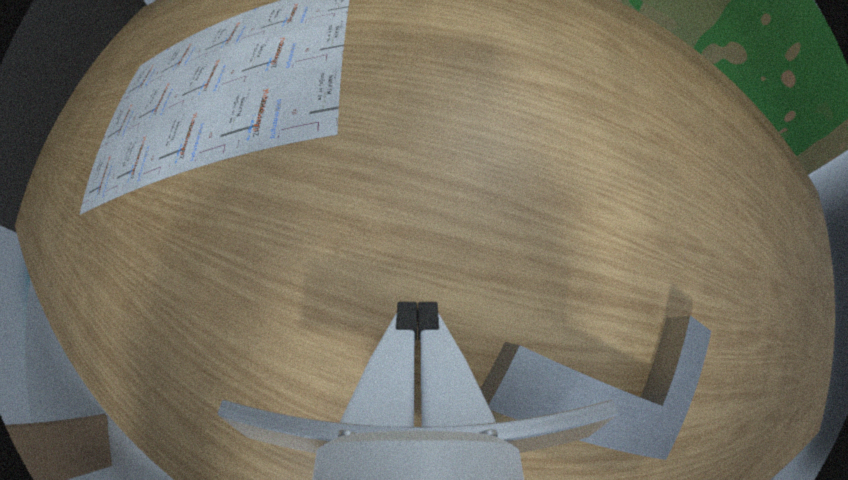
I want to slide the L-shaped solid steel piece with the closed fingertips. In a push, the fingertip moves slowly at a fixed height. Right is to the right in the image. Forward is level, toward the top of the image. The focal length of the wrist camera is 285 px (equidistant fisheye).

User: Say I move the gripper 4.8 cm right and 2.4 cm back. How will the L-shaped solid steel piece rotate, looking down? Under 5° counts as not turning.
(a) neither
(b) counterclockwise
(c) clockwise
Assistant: a

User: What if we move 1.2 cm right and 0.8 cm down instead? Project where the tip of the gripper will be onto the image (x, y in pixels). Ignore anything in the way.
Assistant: (445, 307)
